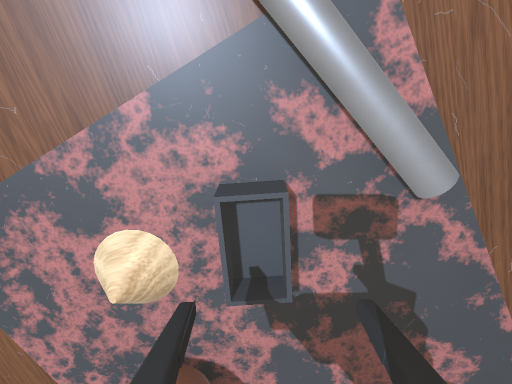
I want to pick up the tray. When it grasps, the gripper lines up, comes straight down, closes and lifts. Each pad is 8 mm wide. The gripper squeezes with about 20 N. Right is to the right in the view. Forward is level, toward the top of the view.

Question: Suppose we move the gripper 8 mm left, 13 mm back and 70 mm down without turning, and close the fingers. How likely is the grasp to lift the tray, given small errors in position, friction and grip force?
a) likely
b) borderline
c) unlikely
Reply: b

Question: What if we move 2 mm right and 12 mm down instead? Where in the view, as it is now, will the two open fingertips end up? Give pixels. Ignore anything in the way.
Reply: (204, 291) and (352, 288)

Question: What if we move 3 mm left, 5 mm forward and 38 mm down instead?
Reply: (202, 258) and (329, 256)

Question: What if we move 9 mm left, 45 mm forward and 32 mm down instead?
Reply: (185, 199) and (328, 198)

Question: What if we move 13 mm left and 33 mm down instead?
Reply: (185, 269) and (316, 267)
